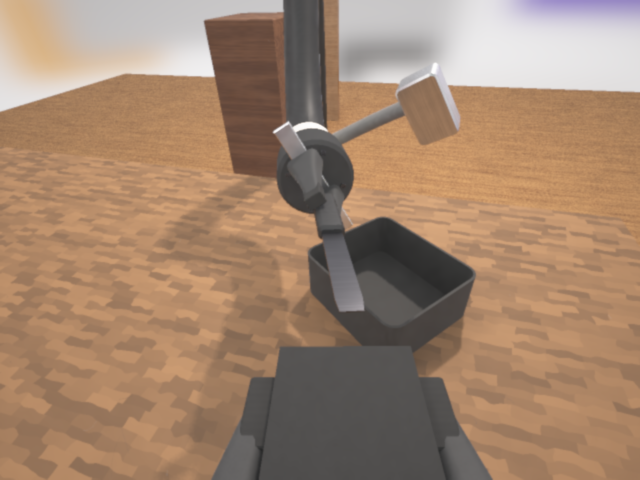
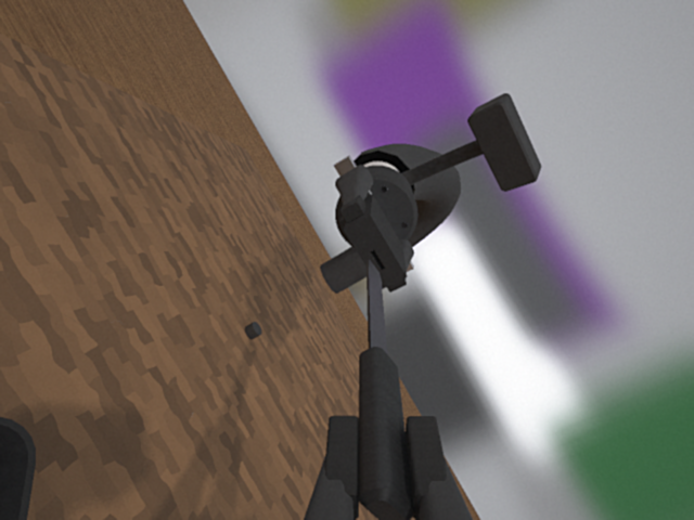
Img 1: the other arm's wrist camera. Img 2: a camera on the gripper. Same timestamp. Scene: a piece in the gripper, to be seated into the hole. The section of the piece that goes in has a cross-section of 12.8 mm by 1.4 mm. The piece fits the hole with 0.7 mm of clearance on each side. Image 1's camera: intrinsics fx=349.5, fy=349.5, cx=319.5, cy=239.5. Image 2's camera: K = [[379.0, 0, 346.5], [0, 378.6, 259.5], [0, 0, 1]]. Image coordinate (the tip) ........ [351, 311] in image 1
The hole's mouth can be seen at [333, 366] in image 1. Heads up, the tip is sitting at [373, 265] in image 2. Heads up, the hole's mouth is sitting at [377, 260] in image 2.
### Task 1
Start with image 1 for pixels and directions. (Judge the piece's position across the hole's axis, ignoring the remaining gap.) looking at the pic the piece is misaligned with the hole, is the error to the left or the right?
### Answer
to the right
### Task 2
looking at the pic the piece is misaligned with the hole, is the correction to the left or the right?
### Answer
to the left
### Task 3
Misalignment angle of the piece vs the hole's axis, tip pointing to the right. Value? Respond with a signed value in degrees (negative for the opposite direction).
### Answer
6.6
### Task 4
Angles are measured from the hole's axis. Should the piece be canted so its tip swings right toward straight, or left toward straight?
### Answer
Left
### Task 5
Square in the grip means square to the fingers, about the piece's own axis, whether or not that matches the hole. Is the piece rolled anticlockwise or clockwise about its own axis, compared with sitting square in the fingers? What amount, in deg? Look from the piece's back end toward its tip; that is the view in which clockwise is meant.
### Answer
Anticlockwise, 32.0°
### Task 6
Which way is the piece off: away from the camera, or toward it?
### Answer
toward
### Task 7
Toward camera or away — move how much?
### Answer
2.1 mm away from the camera.
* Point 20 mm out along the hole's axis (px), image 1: [332, 327]
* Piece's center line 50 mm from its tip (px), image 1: [336, 251]
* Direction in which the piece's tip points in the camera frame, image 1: [0.09, 0.49, -0.87]
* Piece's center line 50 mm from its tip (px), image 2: [376, 324]
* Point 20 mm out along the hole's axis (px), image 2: [377, 274]
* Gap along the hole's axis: 27.1 mm
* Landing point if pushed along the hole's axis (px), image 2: [374, 247]
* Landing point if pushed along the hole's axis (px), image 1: [356, 361]
